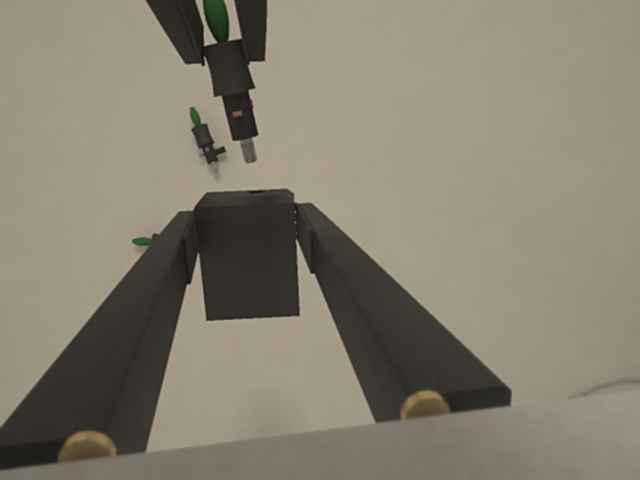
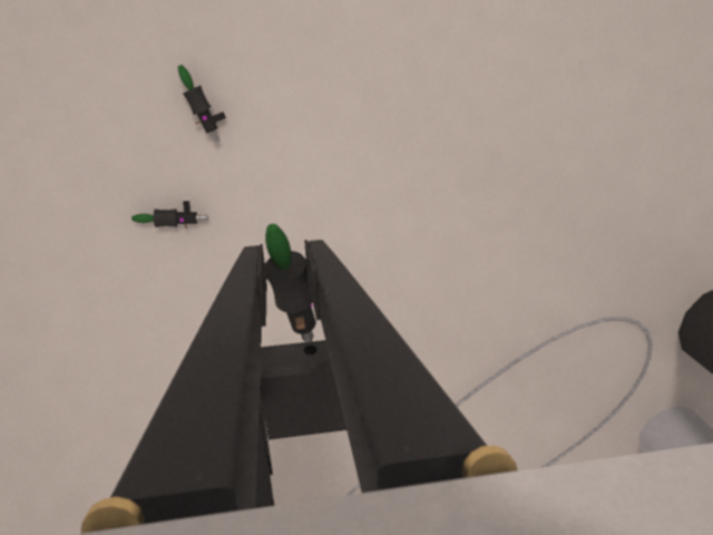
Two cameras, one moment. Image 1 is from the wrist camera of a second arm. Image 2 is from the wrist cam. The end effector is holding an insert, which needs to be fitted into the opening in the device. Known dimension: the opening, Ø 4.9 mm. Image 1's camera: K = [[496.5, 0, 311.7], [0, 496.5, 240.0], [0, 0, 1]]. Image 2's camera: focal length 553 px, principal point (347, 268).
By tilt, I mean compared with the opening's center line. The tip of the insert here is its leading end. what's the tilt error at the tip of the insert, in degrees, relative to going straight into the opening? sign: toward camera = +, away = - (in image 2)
-3.1°
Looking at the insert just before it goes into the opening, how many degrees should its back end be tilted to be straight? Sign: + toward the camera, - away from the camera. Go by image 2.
-3.1°
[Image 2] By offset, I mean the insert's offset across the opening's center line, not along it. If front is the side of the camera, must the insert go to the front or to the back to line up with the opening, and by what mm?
To the back, 4 mm.
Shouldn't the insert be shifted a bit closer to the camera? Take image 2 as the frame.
No
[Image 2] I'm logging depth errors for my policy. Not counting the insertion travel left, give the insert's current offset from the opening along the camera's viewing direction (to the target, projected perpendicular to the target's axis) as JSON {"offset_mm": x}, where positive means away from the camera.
{"offset_mm": -4}
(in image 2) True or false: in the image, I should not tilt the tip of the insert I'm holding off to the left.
False
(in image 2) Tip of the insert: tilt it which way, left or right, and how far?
8.9° to the left
